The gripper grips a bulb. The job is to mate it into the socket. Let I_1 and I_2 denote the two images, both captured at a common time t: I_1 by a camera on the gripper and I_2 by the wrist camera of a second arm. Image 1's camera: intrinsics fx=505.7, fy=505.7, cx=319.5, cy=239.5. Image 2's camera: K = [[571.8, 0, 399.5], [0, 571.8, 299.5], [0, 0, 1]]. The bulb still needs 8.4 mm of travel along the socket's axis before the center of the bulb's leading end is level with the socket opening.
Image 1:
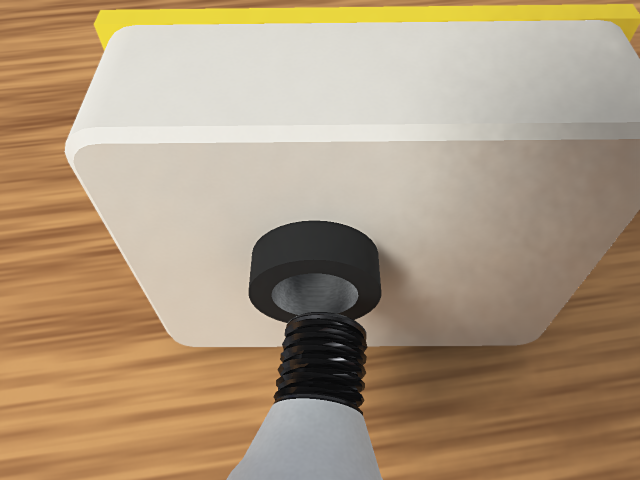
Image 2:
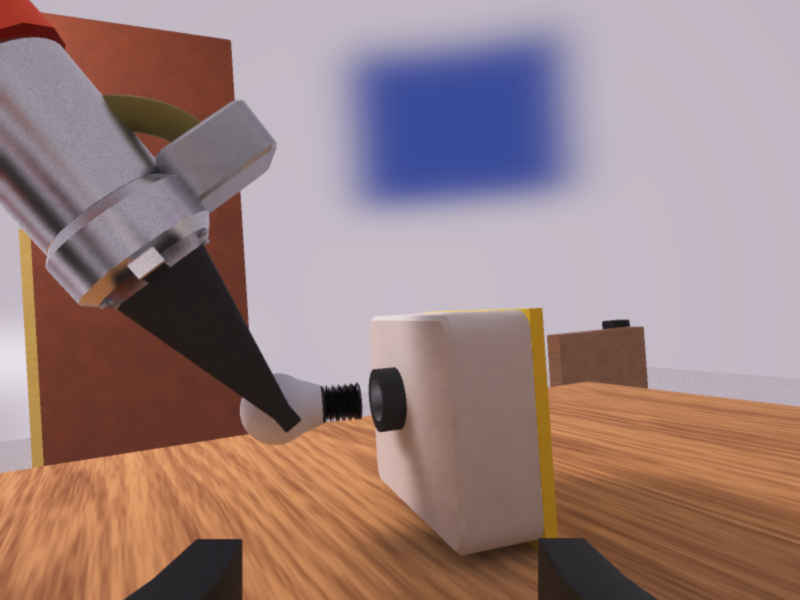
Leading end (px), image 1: (326, 330)
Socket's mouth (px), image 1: (315, 296)
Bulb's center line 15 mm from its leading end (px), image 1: (318, 404)
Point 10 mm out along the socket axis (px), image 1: (314, 339)
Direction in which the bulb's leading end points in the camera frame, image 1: [0.11, -0.80, 0.59]
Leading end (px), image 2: (359, 401)
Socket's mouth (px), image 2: (376, 400)
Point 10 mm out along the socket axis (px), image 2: (355, 403)
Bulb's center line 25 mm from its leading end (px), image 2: (302, 406)
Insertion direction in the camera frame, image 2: [0.95, -0.06, 0.31]
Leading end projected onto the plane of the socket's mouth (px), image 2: (378, 398)
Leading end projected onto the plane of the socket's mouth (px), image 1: (326, 294)
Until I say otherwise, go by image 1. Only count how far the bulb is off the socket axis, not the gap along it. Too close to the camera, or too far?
Too close.
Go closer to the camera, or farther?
Farther.
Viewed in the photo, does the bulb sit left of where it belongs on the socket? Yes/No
No
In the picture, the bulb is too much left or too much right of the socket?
Too much right
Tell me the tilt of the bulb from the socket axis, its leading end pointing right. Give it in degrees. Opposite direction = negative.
+6
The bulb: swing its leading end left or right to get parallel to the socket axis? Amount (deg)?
6 deg left
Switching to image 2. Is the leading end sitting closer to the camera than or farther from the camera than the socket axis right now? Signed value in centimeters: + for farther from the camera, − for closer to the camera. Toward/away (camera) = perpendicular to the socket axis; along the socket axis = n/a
-0.25
